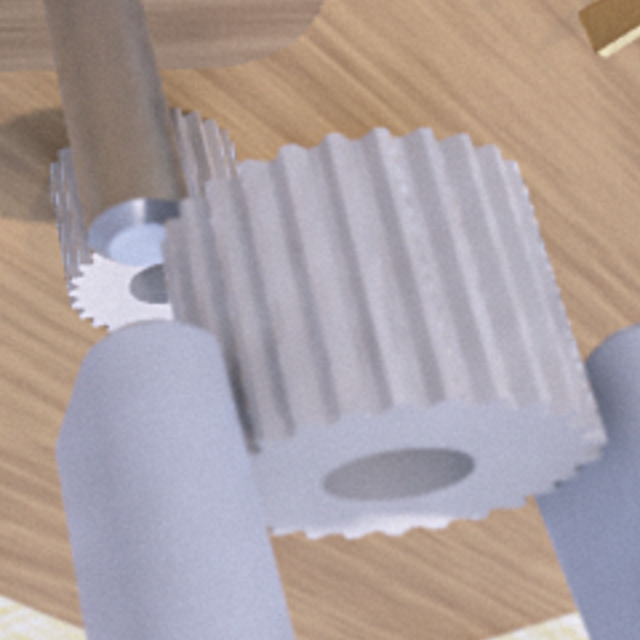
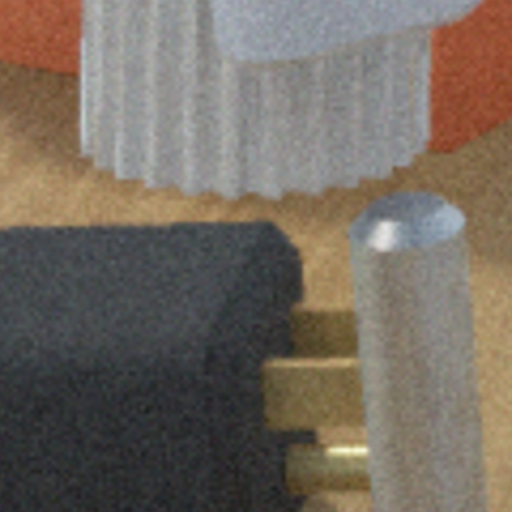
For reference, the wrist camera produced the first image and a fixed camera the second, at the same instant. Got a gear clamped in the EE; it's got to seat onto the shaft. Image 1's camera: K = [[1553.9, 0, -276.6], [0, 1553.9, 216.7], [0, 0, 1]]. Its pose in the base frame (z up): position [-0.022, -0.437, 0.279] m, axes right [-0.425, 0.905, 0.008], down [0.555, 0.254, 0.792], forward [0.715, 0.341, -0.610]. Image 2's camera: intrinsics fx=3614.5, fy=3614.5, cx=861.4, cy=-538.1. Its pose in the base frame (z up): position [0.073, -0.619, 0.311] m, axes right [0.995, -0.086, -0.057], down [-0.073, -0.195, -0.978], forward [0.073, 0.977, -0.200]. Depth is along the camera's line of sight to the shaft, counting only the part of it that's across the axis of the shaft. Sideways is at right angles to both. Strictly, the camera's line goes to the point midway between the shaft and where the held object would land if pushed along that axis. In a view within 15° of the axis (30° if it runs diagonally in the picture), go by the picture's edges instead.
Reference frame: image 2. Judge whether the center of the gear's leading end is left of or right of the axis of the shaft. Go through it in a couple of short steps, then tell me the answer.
Leading end at (255, 139), shaft at (404, 206)
Gap along the axis ≈ 2.9 mm
Pushed straight on, it lands at (259, 175)
Its miss has a component of 142.2 px left
Scale that way ≈ 13.36 px/mm
Offset = 142.2 / 13.36 = 10.6 mm
Answer: Left
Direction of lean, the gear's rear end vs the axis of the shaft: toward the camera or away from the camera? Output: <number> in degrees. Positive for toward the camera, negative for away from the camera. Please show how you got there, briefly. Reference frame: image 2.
If it were straight, the gear would be seen about 69° from end-on
It's seen about 71° from end-on
Its rear end leans 71 - 69 = 2° away from the camera, so its leading end points toward the camera
Answer: -2
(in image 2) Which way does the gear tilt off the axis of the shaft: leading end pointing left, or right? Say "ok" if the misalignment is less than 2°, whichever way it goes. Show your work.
Leading end at (255, 139)
10 mm back along its center line: (258, 13)
If it were straight, that would be at (243, 15)
The difference has a component of 14.7 px right
At about 13.32 px/mm, that's 14.7 / 13.32 = 1.1 mm
Its rear end leans asin(1.1 / 10) = 6° that way, so its leading end points left
Answer: Left
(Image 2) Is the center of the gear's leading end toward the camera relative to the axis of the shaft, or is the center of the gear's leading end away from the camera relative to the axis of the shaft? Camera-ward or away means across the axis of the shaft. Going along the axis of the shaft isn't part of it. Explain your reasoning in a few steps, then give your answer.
Image 2: leading end at (255, 139), shaft at (404, 206)
Image 1: leading end at (336, 223), shaft at (144, 245)
Let g be the gap along the axis, d the offset away from image 2's camera, and s the offset to the right in image 2
s ≈ -10.6 mm
In image 2 it looks 6.4 mm out along the axis: 0.92 g + 0.38 d + 0.01 s = 6.4
In image 1 it looks 14.3 mm across the axis (right is positive): 0.78 d - 0.63 s = 14.3
Solving: g = 3.0 mm, d = 9.8 mm
Answer: Away
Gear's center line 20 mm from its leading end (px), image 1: (396, 469)
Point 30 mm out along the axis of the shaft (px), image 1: (219, 593)
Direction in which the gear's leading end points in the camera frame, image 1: [-0.01, -0.86, 0.51]
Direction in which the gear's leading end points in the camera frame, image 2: [-0.05, 0.99, 0.14]
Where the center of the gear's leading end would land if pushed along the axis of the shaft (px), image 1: (326, 193)
